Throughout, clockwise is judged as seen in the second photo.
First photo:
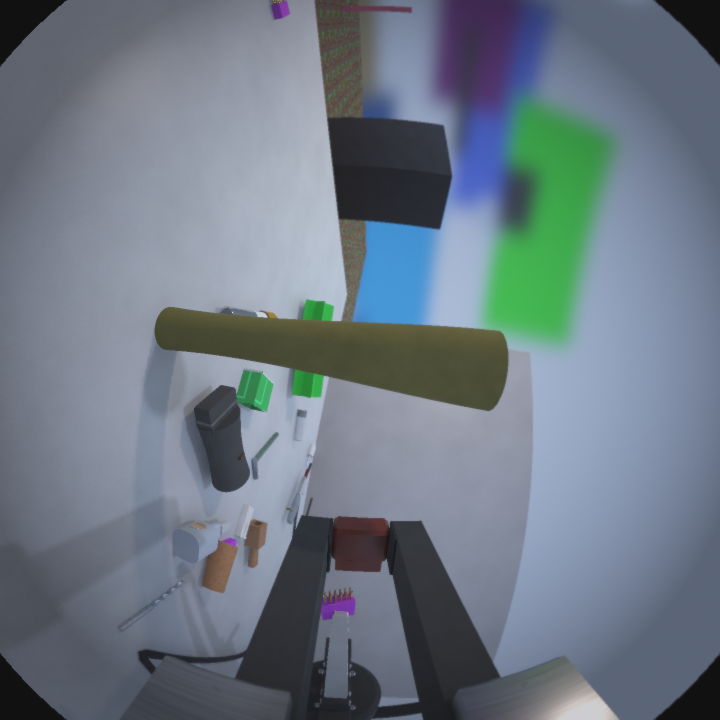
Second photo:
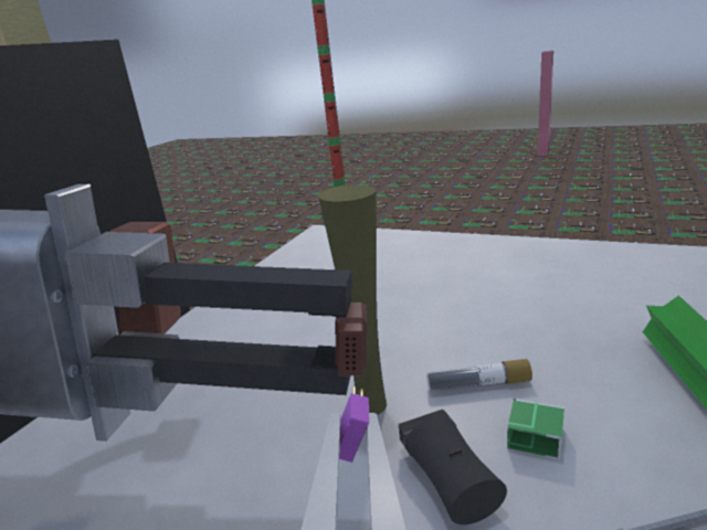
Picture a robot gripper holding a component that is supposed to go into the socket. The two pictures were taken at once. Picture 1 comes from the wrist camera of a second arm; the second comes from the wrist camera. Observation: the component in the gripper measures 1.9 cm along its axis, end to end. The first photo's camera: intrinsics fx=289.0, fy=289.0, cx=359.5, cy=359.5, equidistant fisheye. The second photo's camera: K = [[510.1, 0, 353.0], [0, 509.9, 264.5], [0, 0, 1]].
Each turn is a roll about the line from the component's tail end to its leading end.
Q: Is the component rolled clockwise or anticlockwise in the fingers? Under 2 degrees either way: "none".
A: Clockwise
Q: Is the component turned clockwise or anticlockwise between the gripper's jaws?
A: Clockwise
